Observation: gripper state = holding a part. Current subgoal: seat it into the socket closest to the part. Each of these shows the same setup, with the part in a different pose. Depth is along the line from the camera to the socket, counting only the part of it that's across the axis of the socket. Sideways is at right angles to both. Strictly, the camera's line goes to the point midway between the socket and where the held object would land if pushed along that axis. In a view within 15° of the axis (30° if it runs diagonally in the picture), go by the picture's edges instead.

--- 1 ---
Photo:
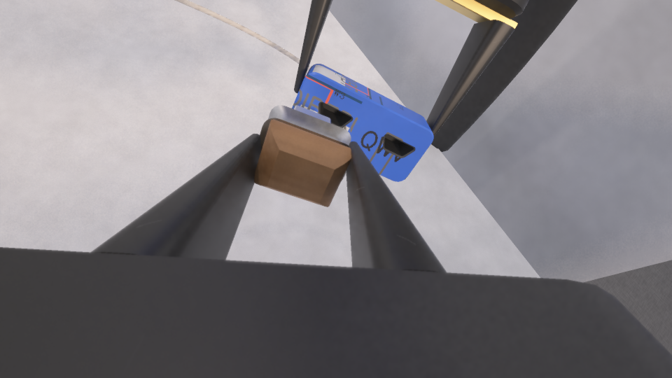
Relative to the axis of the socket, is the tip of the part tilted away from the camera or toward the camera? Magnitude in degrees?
Away, 3°

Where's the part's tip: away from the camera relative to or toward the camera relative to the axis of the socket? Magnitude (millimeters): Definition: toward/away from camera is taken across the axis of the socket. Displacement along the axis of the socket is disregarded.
Toward, 2.7 mm

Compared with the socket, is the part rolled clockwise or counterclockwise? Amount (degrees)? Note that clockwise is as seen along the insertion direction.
Counterclockwise, 4°

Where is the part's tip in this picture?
(311, 118)

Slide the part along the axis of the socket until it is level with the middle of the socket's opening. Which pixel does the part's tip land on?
(314, 107)

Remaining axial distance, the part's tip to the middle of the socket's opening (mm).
19.3 mm

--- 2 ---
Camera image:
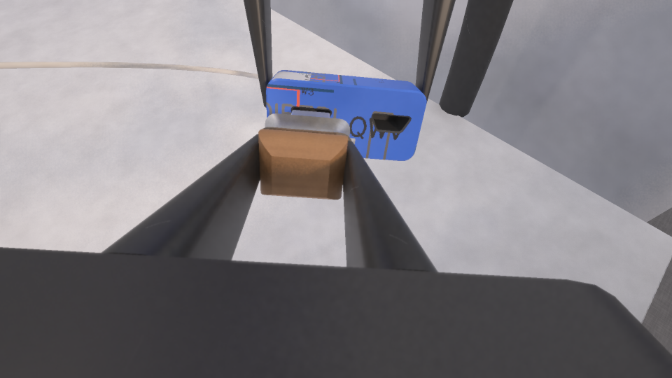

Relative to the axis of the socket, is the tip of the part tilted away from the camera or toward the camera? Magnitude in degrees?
0°

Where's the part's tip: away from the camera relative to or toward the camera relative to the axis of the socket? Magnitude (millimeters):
Toward, 0.1 mm

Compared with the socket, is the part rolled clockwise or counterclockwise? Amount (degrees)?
0°

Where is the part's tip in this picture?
(310, 118)

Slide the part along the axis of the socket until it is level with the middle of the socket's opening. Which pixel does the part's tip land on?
(311, 116)

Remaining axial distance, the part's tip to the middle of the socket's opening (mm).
2.6 mm

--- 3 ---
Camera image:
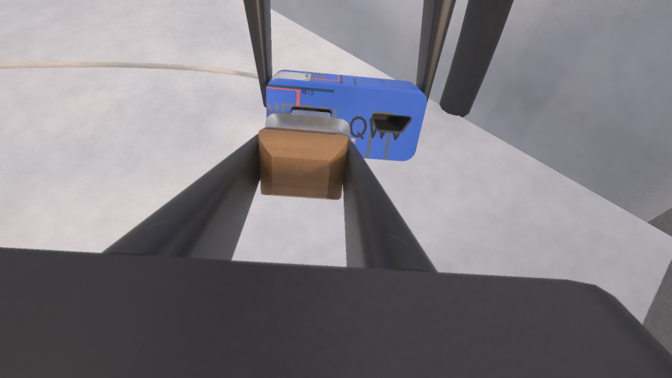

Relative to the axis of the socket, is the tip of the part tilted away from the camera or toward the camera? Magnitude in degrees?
0°

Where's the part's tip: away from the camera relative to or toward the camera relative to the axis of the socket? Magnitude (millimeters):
0.0 mm

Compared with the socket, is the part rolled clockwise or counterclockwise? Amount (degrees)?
0°

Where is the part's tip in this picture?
(311, 118)

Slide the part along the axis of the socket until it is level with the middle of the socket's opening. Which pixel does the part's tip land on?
(311, 117)

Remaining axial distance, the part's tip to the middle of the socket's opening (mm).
1.8 mm

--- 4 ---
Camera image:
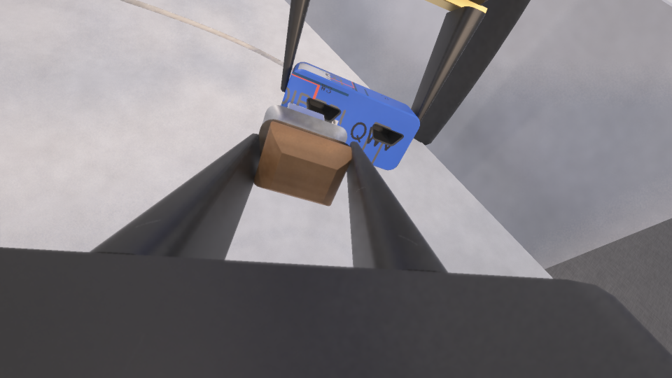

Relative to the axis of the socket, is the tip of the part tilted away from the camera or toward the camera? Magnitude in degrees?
Toward, 1°

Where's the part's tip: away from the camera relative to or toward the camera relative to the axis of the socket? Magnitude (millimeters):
Toward, 4.7 mm

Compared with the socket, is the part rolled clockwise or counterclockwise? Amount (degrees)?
Counterclockwise, 1°

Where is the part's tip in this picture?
(304, 115)

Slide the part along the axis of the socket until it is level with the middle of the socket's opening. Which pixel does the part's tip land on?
(306, 102)

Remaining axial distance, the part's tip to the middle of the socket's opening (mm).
25.3 mm

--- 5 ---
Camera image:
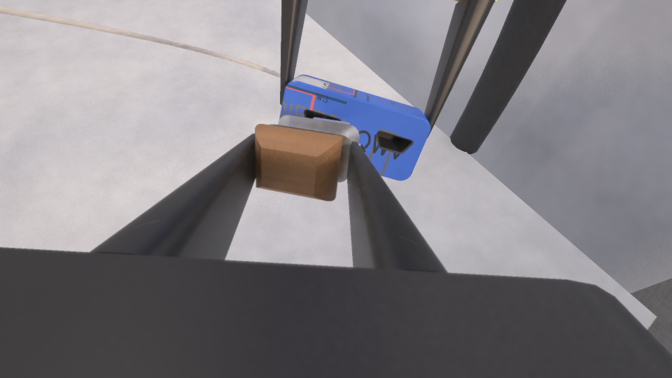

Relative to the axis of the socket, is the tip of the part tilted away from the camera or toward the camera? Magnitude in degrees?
0°

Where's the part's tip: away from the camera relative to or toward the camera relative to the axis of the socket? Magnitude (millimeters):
Toward, 4.2 mm

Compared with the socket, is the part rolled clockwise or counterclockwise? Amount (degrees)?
Counterclockwise, 10°

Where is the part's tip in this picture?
(331, 126)

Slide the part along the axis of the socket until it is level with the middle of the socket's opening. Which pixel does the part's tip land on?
(333, 120)

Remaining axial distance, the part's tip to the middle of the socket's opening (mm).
13.2 mm
